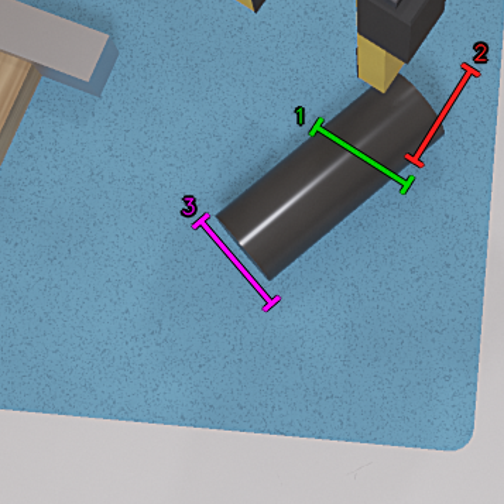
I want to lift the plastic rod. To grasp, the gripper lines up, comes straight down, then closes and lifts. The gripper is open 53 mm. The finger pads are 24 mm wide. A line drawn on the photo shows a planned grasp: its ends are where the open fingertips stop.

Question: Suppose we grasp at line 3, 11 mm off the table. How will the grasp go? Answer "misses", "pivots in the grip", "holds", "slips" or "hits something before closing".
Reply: holds
